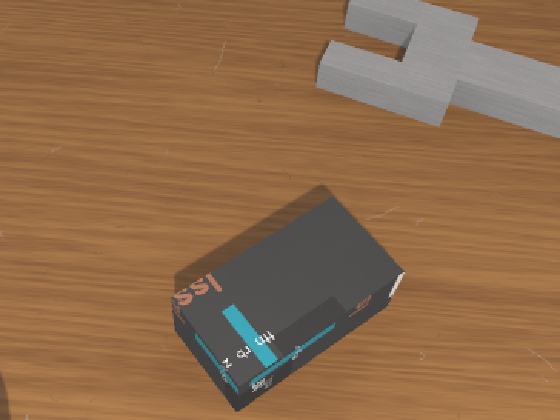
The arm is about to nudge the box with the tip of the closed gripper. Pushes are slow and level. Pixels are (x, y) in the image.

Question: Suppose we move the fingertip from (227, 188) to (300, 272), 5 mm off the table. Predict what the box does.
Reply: It slides, and turns clockwise by about 25° (seen from above).
